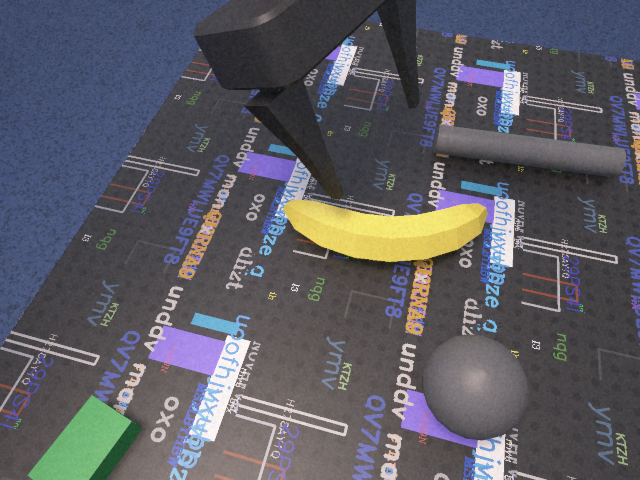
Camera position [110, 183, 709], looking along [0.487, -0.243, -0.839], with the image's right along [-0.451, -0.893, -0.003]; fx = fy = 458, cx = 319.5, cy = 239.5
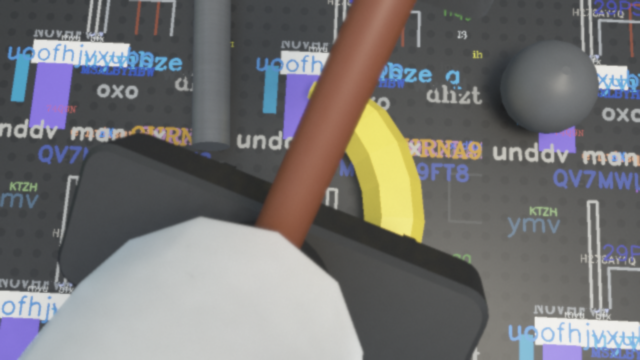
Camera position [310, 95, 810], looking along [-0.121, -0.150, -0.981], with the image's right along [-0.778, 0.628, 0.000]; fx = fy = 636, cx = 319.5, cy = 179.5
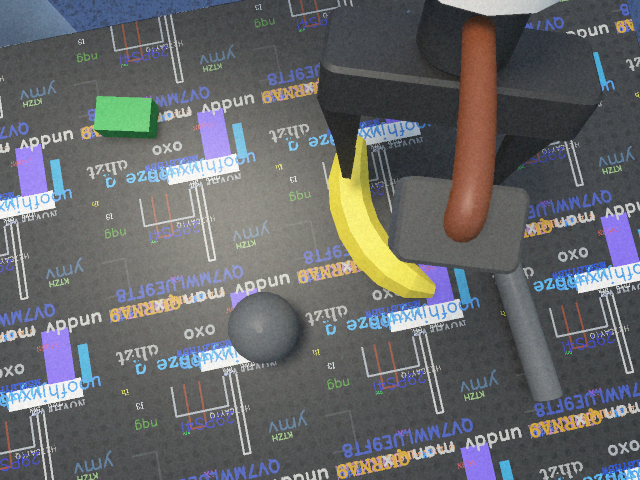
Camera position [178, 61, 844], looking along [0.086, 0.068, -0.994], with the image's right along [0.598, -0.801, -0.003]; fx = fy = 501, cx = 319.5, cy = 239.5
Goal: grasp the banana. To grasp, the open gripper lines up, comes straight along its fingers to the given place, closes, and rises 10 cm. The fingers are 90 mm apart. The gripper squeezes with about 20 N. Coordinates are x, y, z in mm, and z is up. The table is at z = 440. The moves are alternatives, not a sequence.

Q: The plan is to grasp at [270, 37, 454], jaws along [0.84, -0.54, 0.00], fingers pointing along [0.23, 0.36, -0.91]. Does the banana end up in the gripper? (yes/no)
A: no

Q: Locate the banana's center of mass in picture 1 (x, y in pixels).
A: [387, 231]

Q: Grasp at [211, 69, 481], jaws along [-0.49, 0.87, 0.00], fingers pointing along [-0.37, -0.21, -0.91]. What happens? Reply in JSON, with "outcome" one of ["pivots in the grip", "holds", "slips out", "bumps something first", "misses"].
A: {"outcome": "misses"}

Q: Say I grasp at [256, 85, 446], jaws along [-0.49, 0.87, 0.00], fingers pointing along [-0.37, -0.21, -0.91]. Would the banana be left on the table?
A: No

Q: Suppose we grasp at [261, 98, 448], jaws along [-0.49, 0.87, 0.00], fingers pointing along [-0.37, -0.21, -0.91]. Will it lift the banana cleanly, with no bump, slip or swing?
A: Yes.

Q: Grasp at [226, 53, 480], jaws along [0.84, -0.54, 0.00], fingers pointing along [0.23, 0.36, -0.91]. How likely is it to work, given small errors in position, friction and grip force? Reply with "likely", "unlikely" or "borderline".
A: unlikely

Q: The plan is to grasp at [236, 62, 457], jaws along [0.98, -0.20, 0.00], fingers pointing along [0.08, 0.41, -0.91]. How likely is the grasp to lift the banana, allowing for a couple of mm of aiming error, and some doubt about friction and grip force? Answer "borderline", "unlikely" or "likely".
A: borderline

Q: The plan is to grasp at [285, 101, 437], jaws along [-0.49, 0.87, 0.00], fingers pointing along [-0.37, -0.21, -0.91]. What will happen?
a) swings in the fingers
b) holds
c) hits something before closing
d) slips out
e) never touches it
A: c
